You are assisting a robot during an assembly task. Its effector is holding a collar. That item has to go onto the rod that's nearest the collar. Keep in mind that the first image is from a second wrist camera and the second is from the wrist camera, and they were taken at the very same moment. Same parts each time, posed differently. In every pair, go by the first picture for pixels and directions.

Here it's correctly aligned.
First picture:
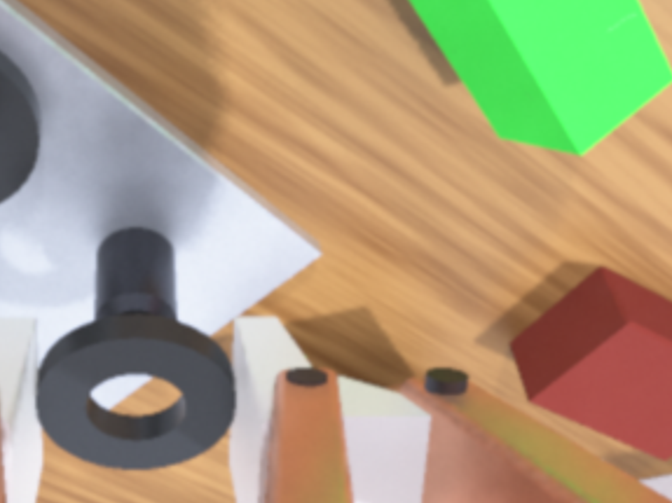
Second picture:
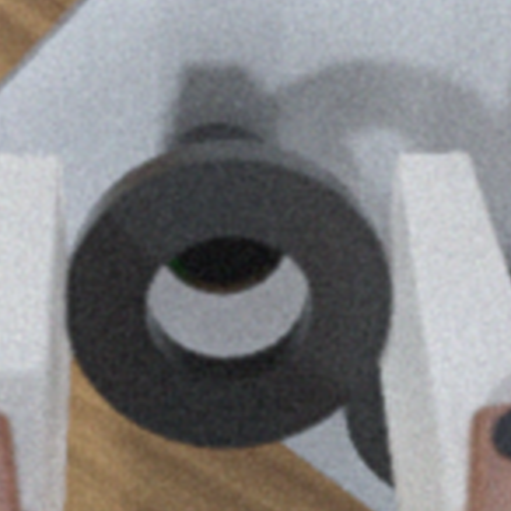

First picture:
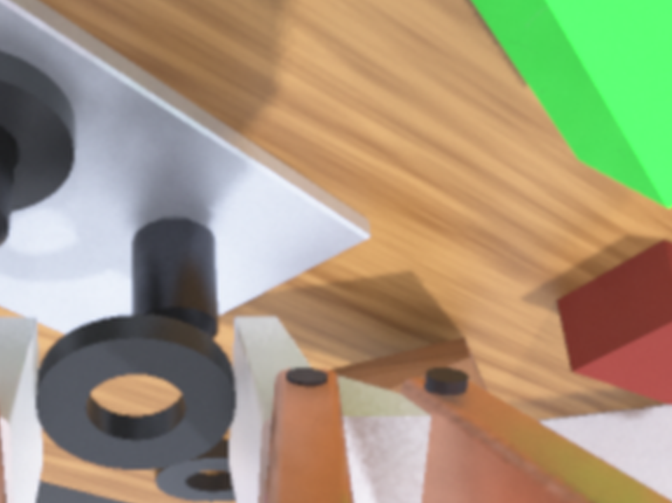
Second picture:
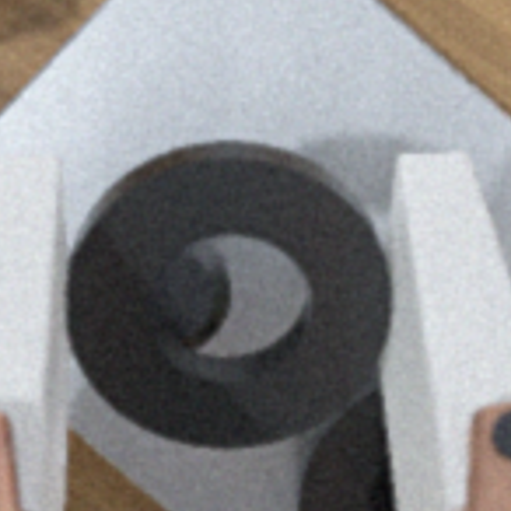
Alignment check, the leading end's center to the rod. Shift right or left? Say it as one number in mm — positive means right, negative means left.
5.4
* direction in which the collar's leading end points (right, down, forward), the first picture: [0.00, -0.74, 0.68]

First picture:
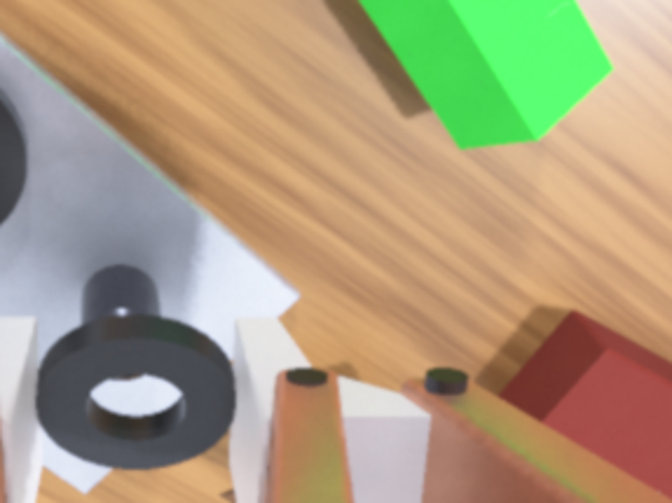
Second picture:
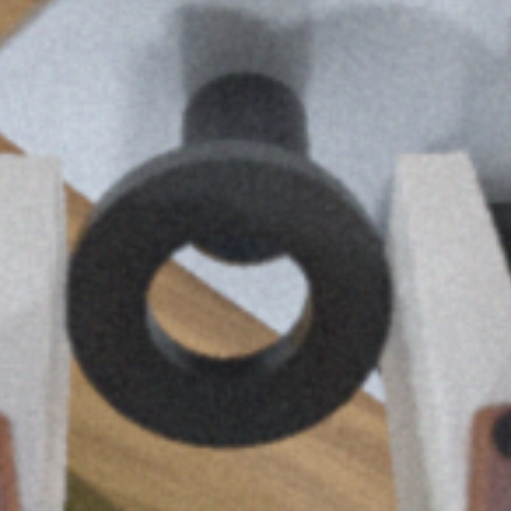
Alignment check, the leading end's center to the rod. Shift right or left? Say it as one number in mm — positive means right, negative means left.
-1.6
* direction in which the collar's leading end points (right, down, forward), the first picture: [0.00, -0.74, 0.68]

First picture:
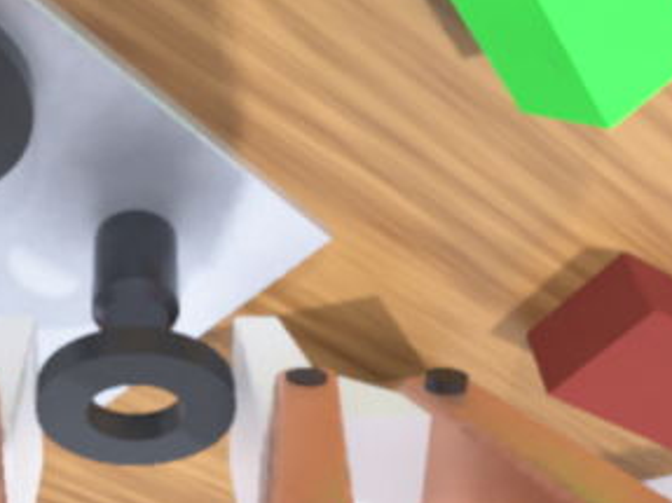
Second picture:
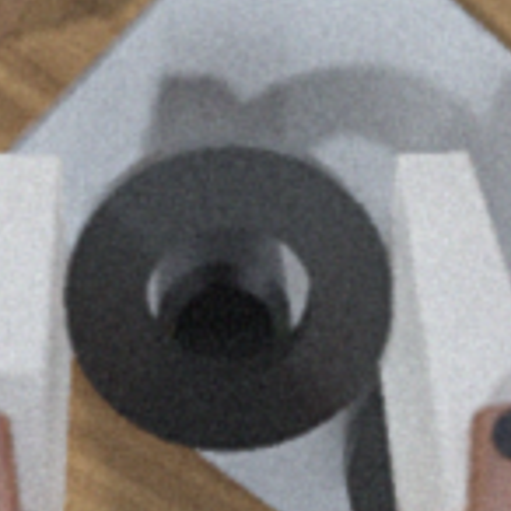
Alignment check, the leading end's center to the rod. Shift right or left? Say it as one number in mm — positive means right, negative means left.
0.0
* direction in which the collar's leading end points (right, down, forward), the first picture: [-0.01, -0.81, 0.58]

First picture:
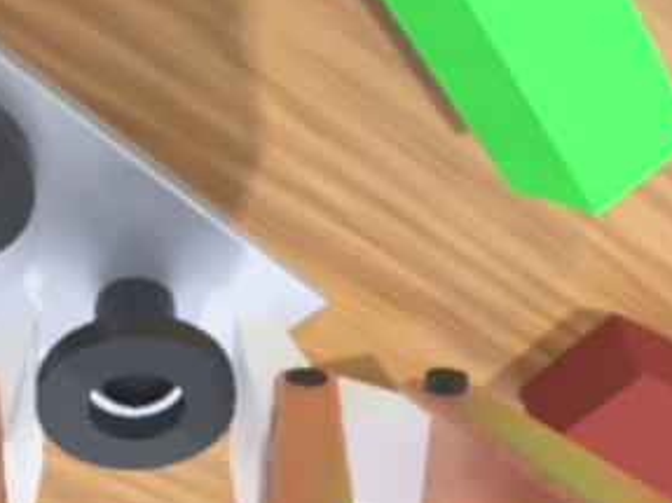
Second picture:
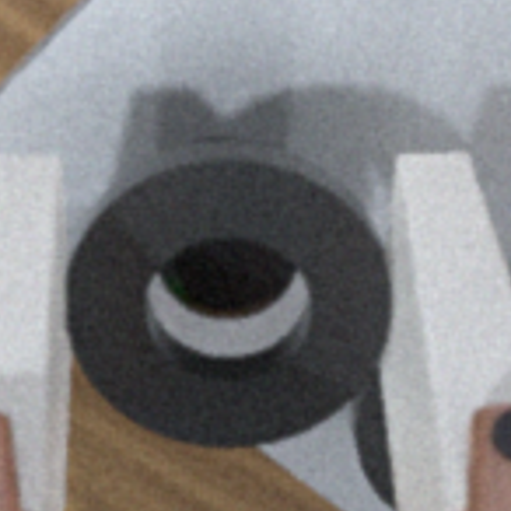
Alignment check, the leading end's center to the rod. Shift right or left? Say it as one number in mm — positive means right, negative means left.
0.0
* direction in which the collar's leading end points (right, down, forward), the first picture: [-0.04, -0.73, 0.68]

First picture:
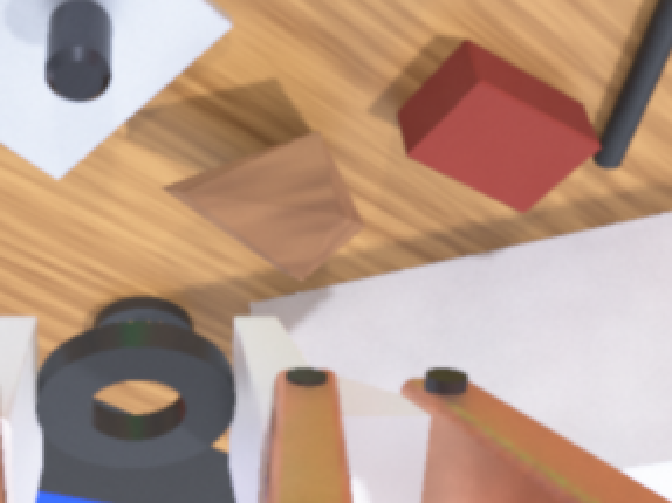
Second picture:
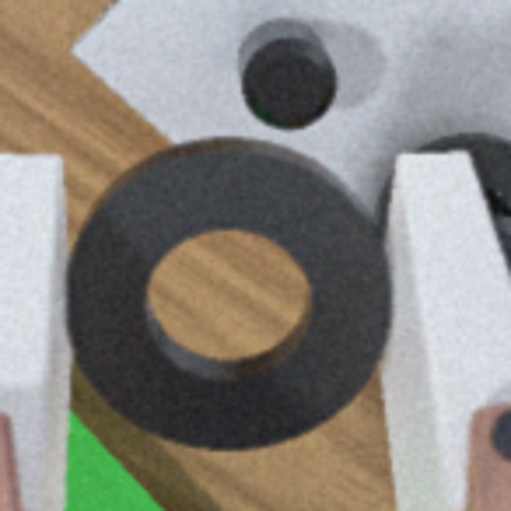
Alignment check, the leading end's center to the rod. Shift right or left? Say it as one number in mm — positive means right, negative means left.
-10.1
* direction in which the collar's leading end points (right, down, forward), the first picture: [-0.03, -0.78, 0.62]
